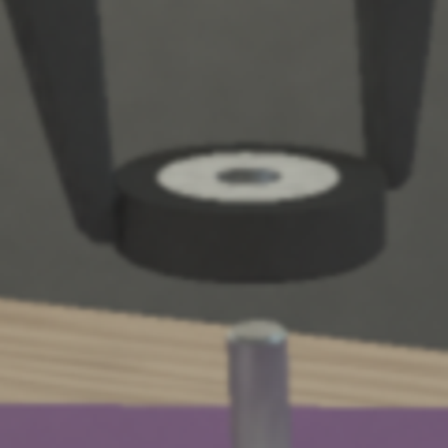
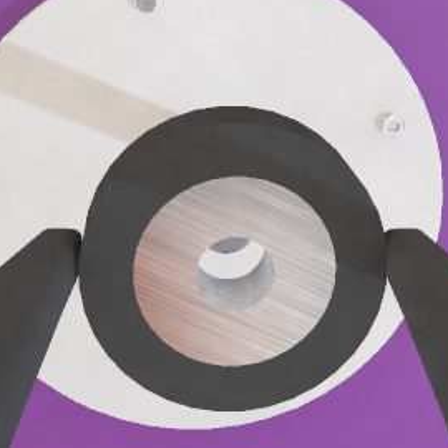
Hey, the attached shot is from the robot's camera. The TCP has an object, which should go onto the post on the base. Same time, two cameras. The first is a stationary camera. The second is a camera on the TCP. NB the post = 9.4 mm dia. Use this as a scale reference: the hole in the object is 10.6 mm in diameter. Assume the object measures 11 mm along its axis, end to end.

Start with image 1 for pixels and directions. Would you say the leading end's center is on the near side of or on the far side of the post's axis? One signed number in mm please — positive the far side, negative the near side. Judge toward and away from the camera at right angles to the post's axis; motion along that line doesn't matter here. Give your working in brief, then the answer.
Image 1: leading end at [247, 246], post at [256, 329]
Image 2: leading end at [228, 245], post at [226, 227]
Let g be the gap along the axis, d the offset away from image 1's camera, and s the offset to the right in image 1
s ≈ -0.8 mm
In image 1 it looks 12.9 mm out along the axis: 0.95 g + 0.32 d = 12.9
In image 2 it looks 2.6 mm out along the axis: 0.33 g - 0.85 d + 0.42 s = 2.6
Solving: g = 13.0 mm, d = 1.6 mm
Answer: +1.6
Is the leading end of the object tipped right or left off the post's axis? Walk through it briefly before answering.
Leading end at [247, 246]
10 mm back along its center line: [248, 183]
If it were straight, that would be at [245, 184]
The difference has a component of 2.7 px right
At about 6.62 px/mm, that's 2.7 / 6.62 = 0.4 mm
Its rear end leans asin(0.4 / 10) = 2° that way, so its leading end points left
Answer: Left
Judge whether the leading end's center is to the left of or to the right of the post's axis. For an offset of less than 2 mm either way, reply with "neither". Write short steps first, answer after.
Leading end at [247, 246], post at [256, 329]
Gap along the axis ≈ 13.1 mm
Pushed straight on, it lands at [251, 325]
Its miss has a component of 5.2 px left
Scale that way ≈ 6.54 px/mm
Offset = 5.2 / 6.54 = 0.8 mm
Answer: neither
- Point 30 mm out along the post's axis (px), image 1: [248, 143]
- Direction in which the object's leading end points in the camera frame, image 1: [0.05, 0.96, 0.27]
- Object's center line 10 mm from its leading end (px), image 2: [234, 271]
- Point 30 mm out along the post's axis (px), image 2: [234, 305]
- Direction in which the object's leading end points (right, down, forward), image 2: [-0.08, -0.30, 0.95]
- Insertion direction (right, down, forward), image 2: [-0.04, -0.30, 0.95]
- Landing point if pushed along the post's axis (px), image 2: [225, 216]
